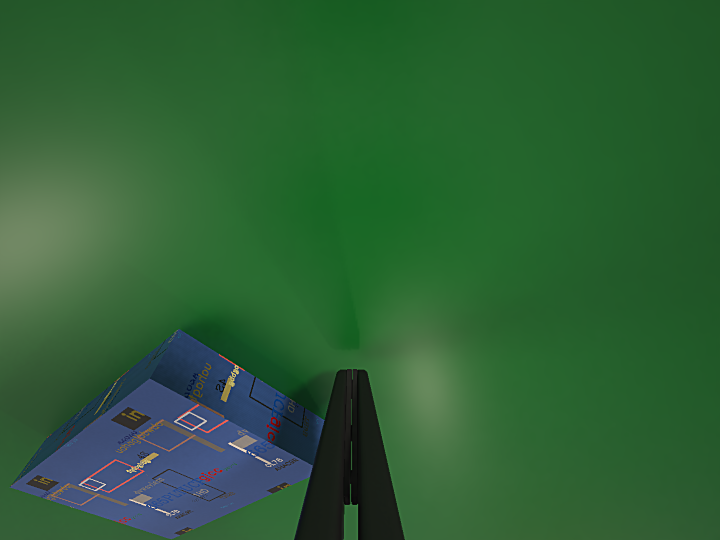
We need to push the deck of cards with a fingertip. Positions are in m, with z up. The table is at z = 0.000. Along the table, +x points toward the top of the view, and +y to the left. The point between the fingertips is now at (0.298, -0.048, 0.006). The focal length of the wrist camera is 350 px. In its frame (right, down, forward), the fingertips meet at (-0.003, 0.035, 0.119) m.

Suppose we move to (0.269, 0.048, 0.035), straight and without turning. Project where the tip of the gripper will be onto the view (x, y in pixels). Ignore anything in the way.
(49, 513)

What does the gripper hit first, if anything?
The deck of cards

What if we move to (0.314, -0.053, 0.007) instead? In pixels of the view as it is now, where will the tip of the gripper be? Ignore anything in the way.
(367, 343)
